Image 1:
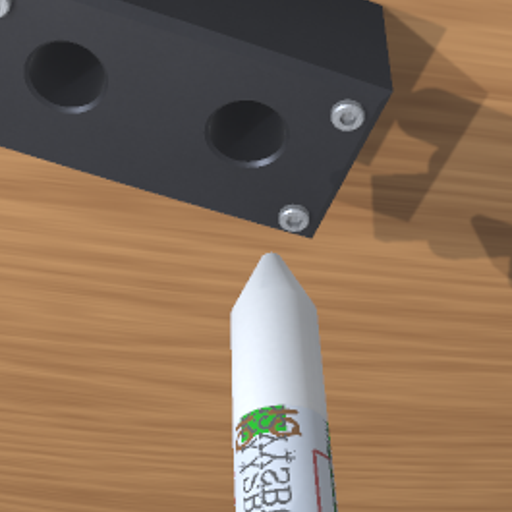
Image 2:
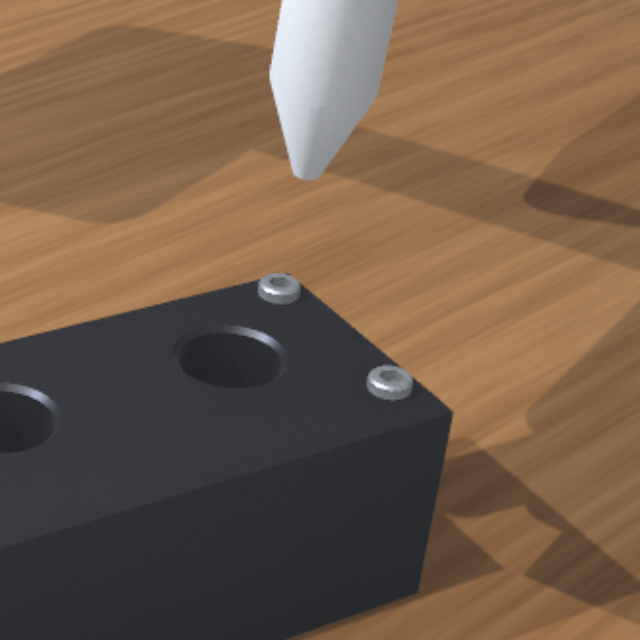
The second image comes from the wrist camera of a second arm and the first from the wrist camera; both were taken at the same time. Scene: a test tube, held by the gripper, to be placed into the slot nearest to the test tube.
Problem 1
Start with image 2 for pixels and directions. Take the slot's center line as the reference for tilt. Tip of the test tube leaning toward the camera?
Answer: Yes
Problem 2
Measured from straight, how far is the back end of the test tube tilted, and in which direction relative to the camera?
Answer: 2°, away from the camera
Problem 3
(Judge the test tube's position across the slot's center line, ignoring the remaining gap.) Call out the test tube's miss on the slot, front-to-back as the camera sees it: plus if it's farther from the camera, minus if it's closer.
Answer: +1 mm
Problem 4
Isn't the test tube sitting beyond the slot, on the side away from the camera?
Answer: Yes
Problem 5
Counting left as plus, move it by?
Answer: 6 mm
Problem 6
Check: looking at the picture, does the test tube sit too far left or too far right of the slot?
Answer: Too far right
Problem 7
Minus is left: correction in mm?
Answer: -6 mm
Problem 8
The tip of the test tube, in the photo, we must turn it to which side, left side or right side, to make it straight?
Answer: right
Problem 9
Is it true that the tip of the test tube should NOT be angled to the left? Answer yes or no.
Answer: yes
